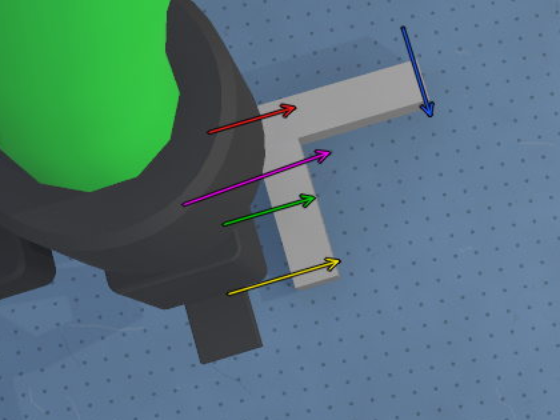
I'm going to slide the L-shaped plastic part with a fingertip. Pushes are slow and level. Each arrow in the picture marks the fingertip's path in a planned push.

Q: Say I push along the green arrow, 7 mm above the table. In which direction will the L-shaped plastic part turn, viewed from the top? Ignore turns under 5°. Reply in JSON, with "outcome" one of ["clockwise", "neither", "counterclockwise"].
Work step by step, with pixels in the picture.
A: The push goes from (223, 224) to (313, 197).
In the picture, it goes mostly right.
The center of mass is at (320, 155).
The push's line passes below the center of mass.
Pushing right, below the center of mass, turns it counterclockwise.
Answer: {"outcome": "counterclockwise"}
